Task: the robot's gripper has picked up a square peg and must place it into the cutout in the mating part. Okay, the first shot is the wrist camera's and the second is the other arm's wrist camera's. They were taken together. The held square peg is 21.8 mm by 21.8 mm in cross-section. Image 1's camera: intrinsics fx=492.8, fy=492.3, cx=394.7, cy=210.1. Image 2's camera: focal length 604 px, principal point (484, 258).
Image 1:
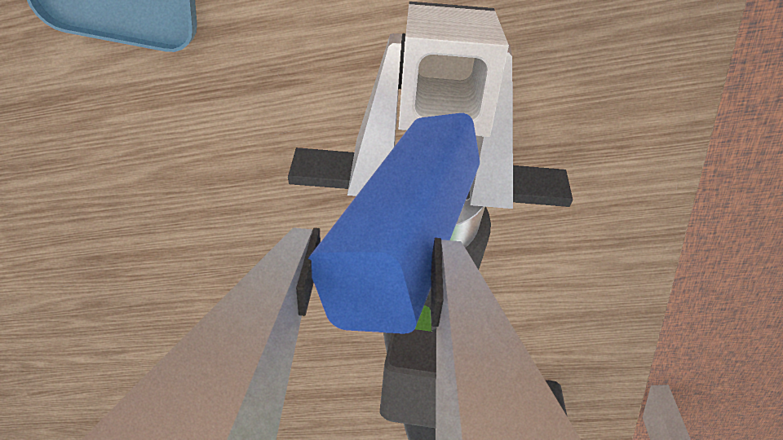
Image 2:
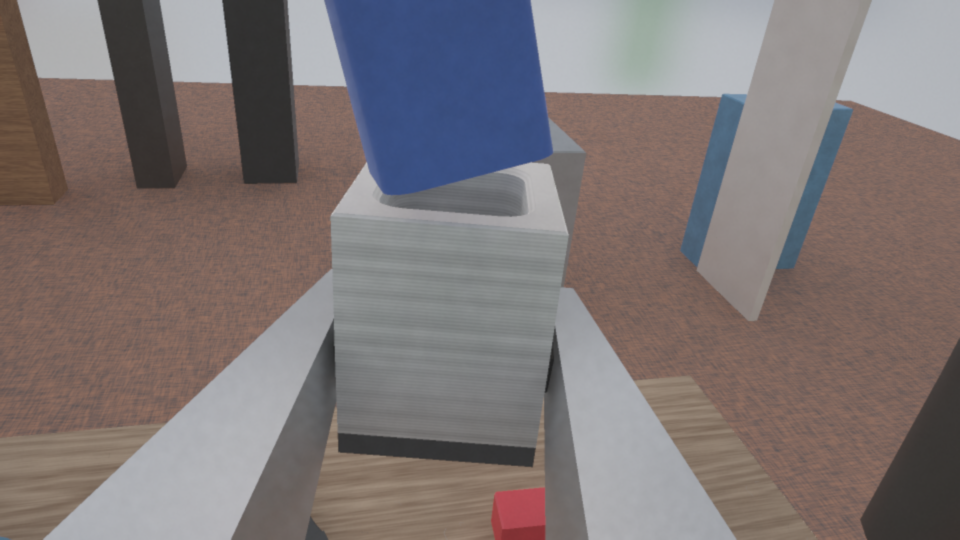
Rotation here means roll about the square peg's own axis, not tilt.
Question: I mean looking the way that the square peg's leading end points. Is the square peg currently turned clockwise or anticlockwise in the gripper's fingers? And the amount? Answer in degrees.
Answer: 18° anticlockwise

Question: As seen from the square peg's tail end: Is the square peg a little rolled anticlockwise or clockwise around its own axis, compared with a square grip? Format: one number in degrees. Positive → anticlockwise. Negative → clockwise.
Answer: 18
